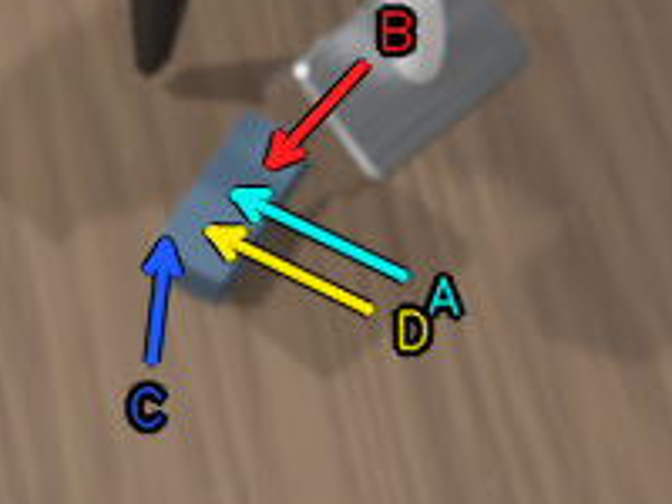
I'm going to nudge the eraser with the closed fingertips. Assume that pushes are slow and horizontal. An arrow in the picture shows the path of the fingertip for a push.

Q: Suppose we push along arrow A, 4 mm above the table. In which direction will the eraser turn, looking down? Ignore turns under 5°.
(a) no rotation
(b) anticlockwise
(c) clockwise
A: b
